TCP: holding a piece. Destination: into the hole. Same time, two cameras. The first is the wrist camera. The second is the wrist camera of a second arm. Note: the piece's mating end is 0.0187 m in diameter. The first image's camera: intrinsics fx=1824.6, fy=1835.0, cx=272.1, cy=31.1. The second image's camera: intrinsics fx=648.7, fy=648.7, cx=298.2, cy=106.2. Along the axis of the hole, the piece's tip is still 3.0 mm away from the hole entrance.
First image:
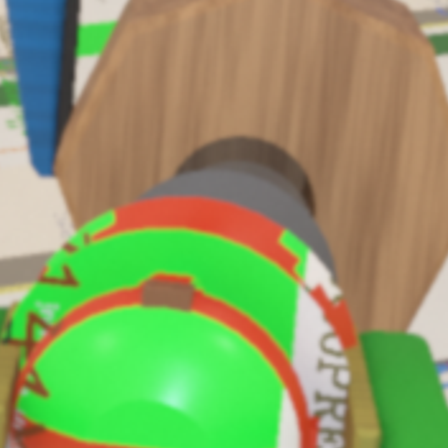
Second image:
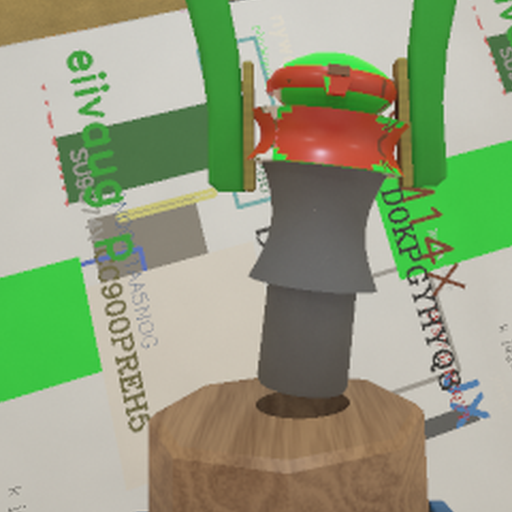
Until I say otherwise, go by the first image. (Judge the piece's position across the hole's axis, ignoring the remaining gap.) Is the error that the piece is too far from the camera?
Yes

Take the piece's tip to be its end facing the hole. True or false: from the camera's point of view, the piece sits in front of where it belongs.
False

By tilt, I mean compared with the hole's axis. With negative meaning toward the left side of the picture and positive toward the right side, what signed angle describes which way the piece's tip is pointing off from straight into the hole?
+8°

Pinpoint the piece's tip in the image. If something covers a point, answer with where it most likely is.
(239, 232)

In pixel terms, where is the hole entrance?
(240, 209)

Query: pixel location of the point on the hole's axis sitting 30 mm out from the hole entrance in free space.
(244, 289)

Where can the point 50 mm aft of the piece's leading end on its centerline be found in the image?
(179, 384)

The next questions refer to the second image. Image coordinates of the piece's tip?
(301, 384)

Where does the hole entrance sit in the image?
(302, 402)

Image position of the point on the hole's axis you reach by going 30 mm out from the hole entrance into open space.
(299, 251)

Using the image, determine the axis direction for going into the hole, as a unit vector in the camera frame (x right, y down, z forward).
[0.03, 0.99, -0.14]

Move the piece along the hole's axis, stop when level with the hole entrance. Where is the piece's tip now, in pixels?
(302, 399)

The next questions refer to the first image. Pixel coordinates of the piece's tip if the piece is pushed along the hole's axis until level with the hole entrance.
(239, 224)

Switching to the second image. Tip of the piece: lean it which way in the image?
Right

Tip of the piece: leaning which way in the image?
Left

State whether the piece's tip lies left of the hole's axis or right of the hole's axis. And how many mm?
Left, 0.1 mm

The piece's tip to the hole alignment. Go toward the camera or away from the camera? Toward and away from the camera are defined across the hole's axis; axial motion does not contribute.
Toward

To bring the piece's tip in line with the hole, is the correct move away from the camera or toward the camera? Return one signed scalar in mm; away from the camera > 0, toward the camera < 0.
-2.0
